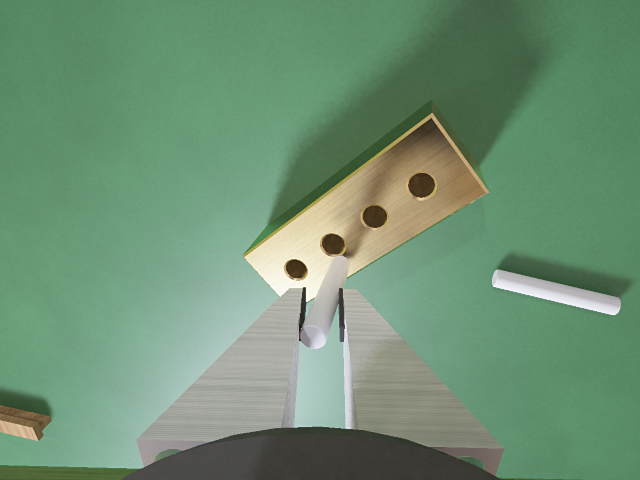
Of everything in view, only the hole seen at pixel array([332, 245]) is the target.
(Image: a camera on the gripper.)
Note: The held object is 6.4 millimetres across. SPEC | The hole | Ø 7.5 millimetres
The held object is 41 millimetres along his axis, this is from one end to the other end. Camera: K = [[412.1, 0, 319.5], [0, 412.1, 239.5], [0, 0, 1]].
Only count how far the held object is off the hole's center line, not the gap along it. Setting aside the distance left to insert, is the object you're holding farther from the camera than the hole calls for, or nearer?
Farther
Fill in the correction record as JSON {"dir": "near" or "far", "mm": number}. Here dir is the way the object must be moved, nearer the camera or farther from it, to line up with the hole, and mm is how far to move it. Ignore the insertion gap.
{"dir": "near", "mm": 4.1}
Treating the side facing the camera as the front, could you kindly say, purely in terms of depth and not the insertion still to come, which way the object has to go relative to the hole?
Toward the front
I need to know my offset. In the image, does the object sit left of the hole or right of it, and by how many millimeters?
Right of it, 4.6 mm
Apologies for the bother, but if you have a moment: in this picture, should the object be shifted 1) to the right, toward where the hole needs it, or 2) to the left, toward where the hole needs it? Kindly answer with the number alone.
2
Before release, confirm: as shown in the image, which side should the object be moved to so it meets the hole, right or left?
Left
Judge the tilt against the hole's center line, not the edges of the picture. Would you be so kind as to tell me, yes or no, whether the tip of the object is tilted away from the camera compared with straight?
Yes
